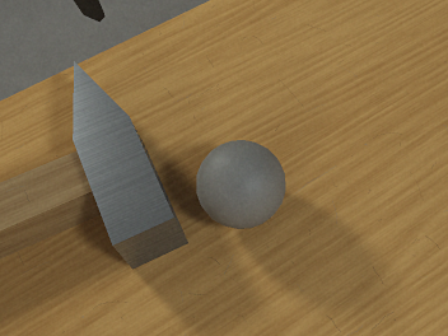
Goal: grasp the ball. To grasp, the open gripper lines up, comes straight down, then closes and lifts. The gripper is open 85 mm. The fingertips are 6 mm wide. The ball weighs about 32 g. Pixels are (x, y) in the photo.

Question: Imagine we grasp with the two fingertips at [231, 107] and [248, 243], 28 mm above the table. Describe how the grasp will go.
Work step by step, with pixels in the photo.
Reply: Way in: clear.
The fingers overlap it by 19 mm from their tips.
Width at the pads: 45 mm
Once gripped, the pads press on it about 10° from head-on.
Weight: about 32 g
Center of mass: [241, 184], 0 mm horizontally from the middle of where it's gripped
The pads can hold that.
Answer: It's held firmly, and lifts cleanly.
